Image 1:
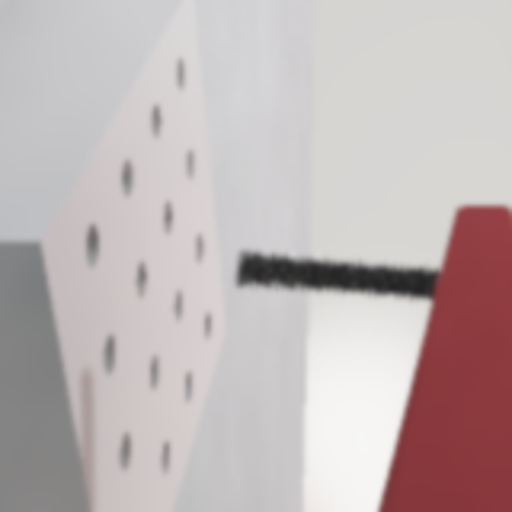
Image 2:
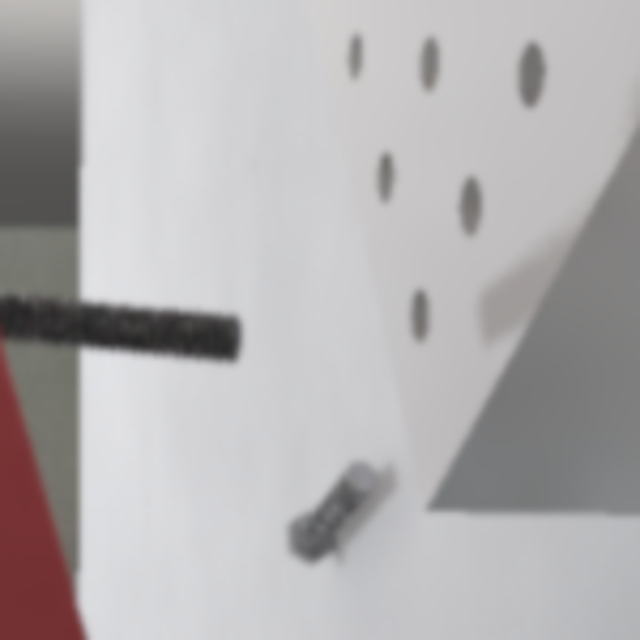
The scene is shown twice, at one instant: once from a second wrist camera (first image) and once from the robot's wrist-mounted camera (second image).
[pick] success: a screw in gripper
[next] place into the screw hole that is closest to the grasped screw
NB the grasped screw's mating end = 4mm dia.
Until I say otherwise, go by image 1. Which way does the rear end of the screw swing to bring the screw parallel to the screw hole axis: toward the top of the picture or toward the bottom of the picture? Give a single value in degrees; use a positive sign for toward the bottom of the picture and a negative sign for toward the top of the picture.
-4
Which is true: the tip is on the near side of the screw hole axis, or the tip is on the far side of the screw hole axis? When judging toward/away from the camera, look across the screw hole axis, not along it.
near side
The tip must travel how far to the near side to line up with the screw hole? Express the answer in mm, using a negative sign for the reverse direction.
-2
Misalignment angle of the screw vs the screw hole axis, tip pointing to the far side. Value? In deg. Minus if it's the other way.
-4
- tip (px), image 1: (238, 267)
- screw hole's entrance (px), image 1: (92, 246)
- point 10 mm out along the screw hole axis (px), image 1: (195, 247)
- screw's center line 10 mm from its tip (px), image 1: (342, 276)
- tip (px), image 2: (236, 339)
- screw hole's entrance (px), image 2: (419, 316)
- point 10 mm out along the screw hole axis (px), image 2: (289, 313)
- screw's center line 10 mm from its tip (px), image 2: (105, 326)
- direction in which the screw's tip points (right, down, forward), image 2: [0.99, 0.10, 0.08]
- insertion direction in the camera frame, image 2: [1.00, 0.02, 0.02]
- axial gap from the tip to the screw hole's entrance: 15 mm
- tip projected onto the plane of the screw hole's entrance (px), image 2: (429, 343)
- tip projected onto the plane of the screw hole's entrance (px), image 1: (85, 265)
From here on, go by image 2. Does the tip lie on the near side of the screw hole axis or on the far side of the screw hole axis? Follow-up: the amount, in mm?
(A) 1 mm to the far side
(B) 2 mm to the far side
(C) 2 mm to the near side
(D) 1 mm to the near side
C
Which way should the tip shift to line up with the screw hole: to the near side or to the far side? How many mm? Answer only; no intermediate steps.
2 mm to the far side
